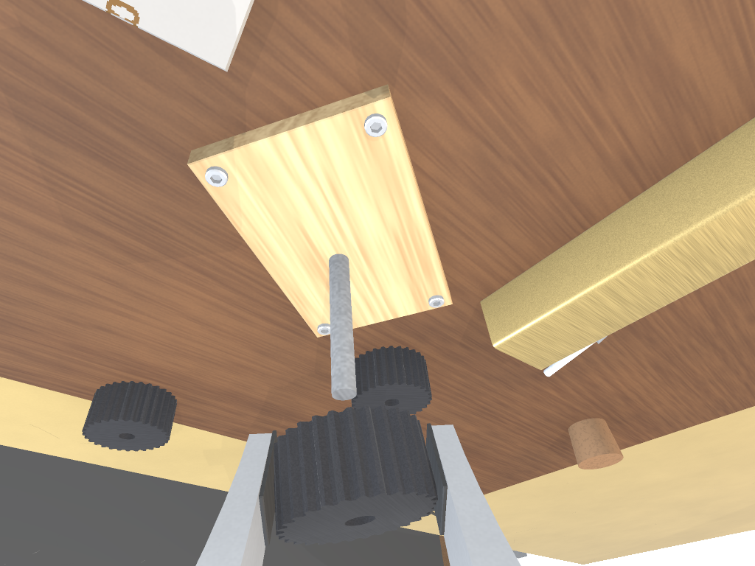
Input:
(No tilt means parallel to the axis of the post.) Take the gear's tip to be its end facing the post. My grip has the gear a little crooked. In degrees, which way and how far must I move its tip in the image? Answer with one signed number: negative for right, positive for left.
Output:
-6°
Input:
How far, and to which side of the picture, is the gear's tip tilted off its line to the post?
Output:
6° to the left
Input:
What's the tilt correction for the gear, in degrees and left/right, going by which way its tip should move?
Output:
6° right
